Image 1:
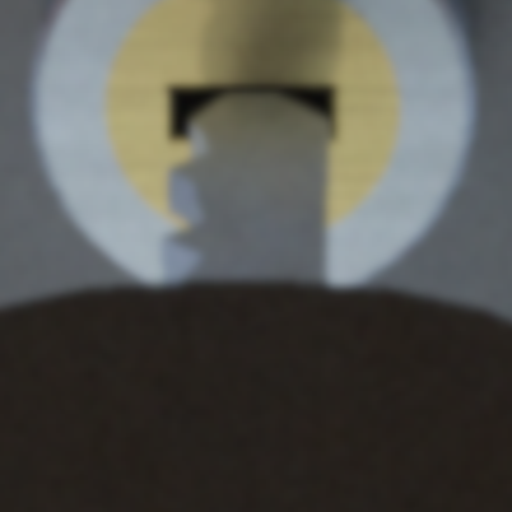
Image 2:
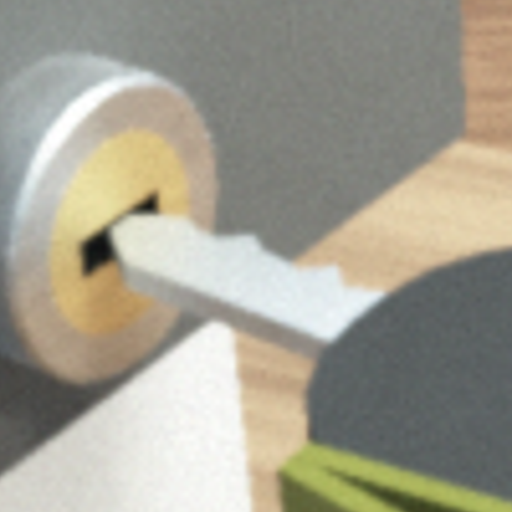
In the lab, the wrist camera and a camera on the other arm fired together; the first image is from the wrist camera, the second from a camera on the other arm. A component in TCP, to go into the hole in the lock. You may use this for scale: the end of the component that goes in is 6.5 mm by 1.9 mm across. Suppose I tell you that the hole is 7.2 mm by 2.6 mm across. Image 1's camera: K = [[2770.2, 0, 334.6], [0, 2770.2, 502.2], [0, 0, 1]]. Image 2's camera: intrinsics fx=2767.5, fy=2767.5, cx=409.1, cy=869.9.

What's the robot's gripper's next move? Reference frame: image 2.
It's lined up and straight, so slide it straight in.
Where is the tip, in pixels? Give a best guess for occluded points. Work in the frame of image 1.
[252, 113]
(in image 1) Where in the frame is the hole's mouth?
[252, 112]
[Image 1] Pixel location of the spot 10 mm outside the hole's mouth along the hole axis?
[246, 212]
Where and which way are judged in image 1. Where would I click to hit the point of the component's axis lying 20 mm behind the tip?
[238, 331]
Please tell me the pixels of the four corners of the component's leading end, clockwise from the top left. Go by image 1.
[228, 92], [275, 92], [275, 133], [229, 133]
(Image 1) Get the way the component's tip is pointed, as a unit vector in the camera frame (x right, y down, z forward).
[0.00, -0.51, 0.86]
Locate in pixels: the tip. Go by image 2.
[122, 235]
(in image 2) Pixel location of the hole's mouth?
[120, 234]
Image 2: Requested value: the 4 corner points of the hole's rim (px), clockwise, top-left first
[77, 242], [156, 188], [161, 226], [83, 280]
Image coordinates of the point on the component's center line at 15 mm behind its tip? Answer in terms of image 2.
[318, 309]
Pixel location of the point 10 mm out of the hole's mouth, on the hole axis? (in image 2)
[249, 283]
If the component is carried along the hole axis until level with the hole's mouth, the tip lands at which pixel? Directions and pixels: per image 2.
[120, 234]
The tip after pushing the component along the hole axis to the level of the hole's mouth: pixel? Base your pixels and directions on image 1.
[252, 112]
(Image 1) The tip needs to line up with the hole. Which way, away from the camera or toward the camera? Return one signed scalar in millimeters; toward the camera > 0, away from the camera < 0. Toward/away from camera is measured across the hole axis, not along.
0.0
